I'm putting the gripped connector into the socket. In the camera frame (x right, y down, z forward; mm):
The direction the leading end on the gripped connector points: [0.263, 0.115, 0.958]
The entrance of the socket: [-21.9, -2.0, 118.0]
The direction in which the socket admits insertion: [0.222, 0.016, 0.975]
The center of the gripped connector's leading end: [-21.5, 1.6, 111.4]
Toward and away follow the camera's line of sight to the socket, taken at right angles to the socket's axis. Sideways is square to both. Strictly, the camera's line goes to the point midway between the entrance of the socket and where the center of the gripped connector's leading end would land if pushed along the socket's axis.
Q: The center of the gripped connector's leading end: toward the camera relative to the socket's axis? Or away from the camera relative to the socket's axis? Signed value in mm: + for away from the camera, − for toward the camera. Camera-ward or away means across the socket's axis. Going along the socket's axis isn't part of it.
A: -2.0

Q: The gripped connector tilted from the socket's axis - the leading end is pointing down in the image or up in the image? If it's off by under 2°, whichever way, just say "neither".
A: down

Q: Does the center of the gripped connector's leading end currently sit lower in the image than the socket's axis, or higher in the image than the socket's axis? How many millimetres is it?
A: 3.6 mm lower

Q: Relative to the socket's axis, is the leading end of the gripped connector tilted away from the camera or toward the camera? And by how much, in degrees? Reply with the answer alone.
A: 3° toward
